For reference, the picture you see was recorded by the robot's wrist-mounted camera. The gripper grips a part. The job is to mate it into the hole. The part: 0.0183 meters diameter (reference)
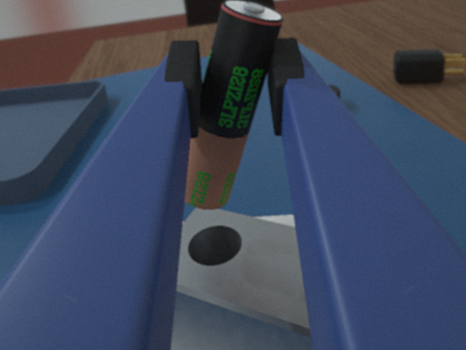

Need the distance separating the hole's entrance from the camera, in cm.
16.2 cm
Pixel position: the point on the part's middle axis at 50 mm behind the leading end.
[240, 57]
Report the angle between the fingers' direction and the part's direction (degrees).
102°
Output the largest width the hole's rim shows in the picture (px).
55 px
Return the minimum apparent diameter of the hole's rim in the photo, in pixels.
39 px
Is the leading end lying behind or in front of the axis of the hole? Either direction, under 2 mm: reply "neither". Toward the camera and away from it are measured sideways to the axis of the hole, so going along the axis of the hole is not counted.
Behind
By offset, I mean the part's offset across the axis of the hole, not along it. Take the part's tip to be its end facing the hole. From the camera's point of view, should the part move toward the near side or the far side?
Toward the near side.
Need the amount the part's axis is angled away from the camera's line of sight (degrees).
53°
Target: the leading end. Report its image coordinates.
[202, 192]
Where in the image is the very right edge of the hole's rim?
[241, 238]
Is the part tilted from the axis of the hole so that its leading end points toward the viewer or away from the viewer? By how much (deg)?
Away, 4°
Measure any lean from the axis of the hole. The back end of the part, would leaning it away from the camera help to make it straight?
Yes
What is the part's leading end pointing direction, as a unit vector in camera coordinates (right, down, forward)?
[-0.25, 0.91, 0.33]
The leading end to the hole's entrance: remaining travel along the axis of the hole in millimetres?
18.9 mm
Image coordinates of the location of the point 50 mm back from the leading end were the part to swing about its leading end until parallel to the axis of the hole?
[179, 52]
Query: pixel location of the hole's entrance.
[214, 244]
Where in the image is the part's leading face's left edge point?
[176, 189]
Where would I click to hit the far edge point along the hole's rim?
[211, 226]
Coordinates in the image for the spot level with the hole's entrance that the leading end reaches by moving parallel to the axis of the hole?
[210, 237]
